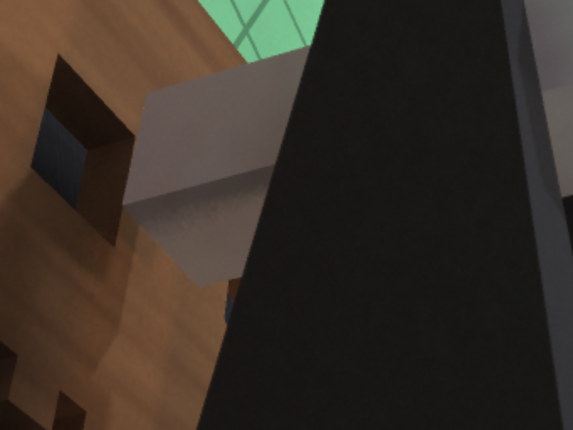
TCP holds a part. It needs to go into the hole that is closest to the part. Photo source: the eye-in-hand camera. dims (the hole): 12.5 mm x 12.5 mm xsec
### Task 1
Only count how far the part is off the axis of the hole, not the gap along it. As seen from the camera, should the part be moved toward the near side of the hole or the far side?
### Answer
near
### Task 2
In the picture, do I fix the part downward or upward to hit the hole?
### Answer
Fix it upward in the picture.
